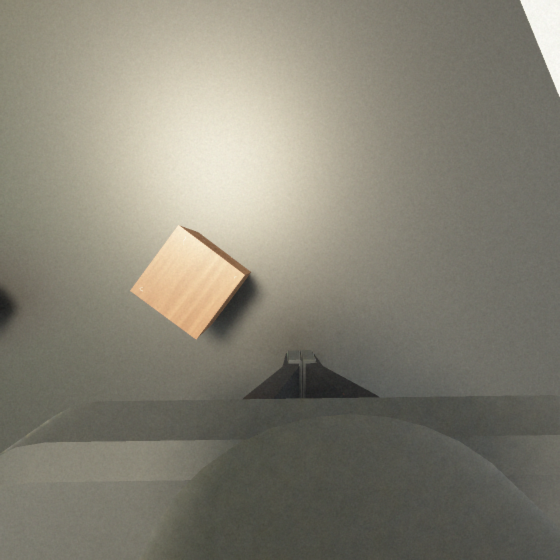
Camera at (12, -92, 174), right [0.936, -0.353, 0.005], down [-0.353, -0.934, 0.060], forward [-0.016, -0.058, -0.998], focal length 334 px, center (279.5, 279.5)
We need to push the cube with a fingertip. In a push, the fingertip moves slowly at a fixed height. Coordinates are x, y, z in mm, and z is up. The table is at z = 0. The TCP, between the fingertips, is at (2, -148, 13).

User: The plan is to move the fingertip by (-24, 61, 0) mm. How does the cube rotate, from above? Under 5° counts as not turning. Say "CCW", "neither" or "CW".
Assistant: CCW

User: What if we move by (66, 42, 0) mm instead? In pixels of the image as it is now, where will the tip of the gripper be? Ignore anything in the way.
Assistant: (398, 247)

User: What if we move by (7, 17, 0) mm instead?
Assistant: (301, 336)
